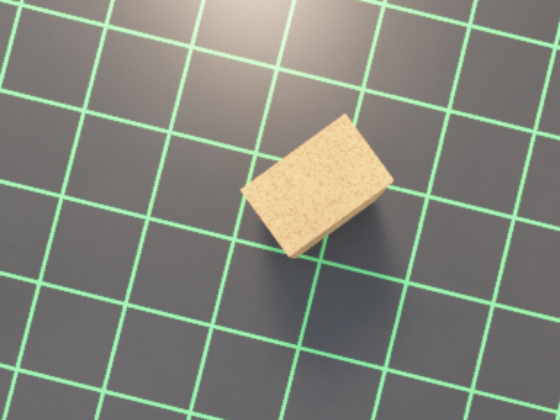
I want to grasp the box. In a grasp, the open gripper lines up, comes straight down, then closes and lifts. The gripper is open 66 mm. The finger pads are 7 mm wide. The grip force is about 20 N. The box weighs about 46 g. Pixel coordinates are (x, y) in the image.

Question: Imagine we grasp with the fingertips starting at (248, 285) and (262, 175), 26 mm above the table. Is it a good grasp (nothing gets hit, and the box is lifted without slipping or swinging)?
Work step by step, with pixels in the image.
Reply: Way in: clear.
The fingers overlap it by 44 mm from their tips.
They meet a corner or a slope.
That's too steep for friction to hold.
Answer: No
